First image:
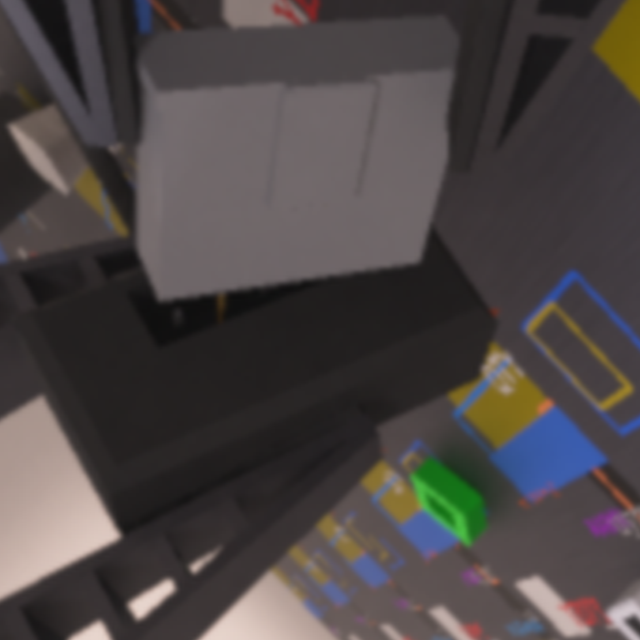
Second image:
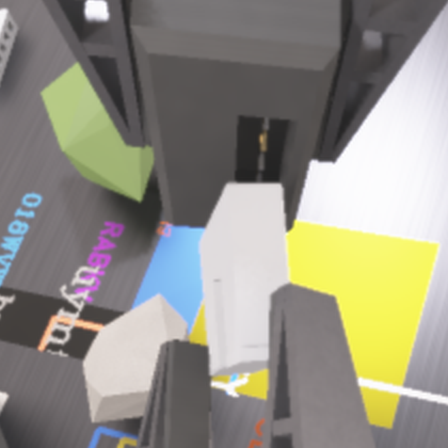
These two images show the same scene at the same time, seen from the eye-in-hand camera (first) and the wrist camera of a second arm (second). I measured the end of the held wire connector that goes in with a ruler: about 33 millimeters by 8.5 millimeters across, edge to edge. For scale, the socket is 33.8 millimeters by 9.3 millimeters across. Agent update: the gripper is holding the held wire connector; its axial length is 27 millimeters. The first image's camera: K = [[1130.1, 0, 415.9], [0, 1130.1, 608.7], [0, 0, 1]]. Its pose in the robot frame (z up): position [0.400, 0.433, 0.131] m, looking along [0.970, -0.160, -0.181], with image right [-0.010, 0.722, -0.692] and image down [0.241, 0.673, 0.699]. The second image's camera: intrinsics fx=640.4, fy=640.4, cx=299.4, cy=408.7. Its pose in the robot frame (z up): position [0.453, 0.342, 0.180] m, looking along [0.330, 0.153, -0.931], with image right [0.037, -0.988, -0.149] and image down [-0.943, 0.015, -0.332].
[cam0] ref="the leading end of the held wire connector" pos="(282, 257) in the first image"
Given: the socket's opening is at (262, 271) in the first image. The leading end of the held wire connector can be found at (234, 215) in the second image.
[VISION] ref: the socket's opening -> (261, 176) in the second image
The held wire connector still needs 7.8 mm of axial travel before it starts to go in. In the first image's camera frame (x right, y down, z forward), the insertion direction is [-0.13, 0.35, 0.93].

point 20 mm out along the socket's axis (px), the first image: (262, 159)
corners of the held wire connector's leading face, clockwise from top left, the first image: (137, 250), (392, 217), (418, 264), (159, 302)
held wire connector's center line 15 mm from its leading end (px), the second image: (241, 300)
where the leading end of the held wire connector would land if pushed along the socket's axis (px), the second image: (236, 175)
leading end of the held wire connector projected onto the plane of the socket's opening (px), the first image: (281, 296)

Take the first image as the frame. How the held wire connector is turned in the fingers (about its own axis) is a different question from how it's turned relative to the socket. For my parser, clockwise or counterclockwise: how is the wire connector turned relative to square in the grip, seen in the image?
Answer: counterclockwise

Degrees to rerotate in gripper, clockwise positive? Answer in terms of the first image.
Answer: +22°

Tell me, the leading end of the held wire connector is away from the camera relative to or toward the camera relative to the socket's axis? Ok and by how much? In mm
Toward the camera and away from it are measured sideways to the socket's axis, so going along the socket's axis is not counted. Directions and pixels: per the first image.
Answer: toward, 3.7 mm

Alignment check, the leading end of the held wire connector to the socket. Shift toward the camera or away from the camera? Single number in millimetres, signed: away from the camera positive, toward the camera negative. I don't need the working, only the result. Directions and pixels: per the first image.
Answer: 3.7

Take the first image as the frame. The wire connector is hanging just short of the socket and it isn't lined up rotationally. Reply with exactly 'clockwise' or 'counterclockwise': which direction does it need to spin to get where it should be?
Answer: counterclockwise

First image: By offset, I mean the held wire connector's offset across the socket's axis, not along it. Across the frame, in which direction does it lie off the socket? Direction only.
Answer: right

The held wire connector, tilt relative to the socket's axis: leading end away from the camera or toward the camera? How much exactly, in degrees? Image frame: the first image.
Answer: toward, 11°

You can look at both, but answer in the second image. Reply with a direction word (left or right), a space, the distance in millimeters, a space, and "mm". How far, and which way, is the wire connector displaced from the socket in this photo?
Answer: left 4.4 mm

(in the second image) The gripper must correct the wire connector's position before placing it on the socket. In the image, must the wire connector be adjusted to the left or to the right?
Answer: To the right

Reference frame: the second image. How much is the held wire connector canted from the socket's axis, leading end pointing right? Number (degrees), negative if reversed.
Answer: -7
